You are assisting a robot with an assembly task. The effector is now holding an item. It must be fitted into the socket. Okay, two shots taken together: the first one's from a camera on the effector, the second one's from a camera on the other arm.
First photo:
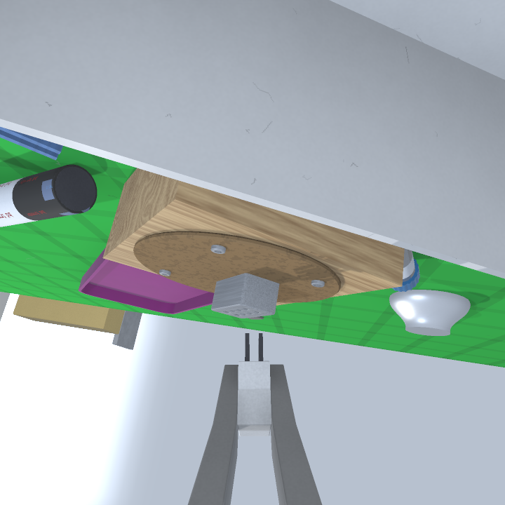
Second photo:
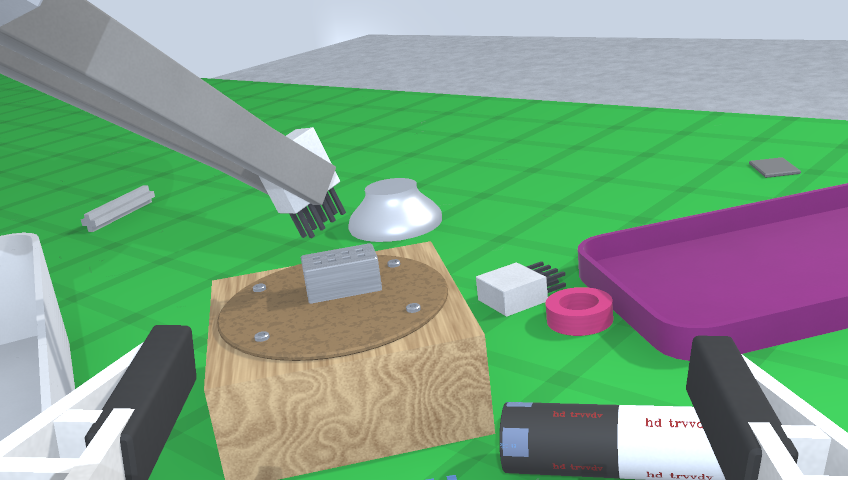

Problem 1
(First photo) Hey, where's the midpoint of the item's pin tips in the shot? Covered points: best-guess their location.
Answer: (253, 341)

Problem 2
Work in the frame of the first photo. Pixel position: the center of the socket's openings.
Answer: (241, 312)

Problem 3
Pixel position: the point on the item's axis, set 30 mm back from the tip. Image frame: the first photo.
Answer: (254, 422)

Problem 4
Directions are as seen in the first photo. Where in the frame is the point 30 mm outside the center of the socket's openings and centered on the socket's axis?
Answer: (227, 390)

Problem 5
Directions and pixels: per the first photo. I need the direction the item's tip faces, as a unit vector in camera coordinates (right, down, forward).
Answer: [0.00, -0.84, 0.54]

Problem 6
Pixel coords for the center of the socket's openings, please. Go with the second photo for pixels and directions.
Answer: (338, 256)

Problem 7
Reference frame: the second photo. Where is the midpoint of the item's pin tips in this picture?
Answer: (324, 225)

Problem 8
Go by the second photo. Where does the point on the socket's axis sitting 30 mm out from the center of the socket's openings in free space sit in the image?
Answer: (325, 175)

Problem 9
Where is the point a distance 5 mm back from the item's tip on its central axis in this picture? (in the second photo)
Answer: (317, 213)

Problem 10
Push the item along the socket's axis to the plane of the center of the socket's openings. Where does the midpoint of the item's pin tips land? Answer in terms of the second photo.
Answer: (328, 252)

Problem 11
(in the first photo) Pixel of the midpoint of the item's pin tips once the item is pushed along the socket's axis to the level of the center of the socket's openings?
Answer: (258, 315)

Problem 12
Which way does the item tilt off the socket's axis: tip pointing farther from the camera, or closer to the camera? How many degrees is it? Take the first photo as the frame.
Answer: Farther, 14 deg

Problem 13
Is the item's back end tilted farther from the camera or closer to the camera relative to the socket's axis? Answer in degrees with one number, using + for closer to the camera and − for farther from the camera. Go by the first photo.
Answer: 14

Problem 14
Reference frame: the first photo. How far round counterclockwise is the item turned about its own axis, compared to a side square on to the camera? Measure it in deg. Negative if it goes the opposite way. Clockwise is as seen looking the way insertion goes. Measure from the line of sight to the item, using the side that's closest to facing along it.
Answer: 0

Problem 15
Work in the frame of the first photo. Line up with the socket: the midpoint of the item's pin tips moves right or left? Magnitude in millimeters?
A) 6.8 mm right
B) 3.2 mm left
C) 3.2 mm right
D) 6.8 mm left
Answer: D

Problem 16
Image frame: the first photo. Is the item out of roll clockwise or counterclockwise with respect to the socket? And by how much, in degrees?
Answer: Counterclockwise, 33 deg

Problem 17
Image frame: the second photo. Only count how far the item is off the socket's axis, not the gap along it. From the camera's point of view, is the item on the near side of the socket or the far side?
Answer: The far side.

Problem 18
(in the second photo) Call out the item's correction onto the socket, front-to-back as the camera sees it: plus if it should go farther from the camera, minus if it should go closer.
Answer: -6.0 mm
